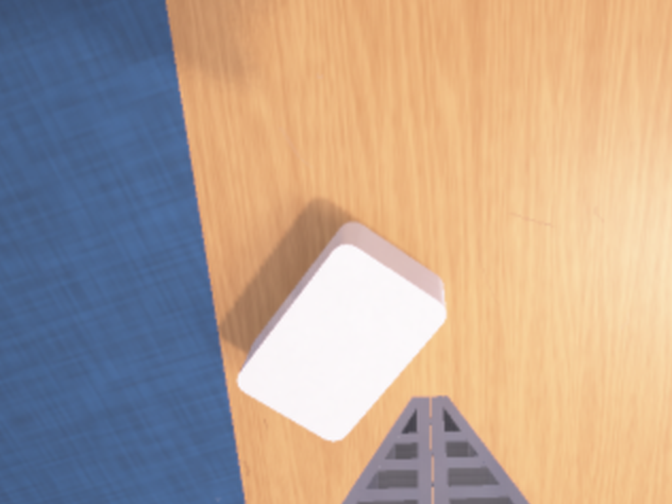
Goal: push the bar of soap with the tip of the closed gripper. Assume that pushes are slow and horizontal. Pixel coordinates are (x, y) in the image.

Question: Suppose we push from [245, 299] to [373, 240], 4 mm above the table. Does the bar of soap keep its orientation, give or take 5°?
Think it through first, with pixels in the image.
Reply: In the image, it goes mostly right.
The center of mass is at [343, 332]. Projected to the push's height, it's at [345, 323].
The push's line passes above the center of mass.
Pushing right, above the center of mass, turns it clockwise.
Answer: No
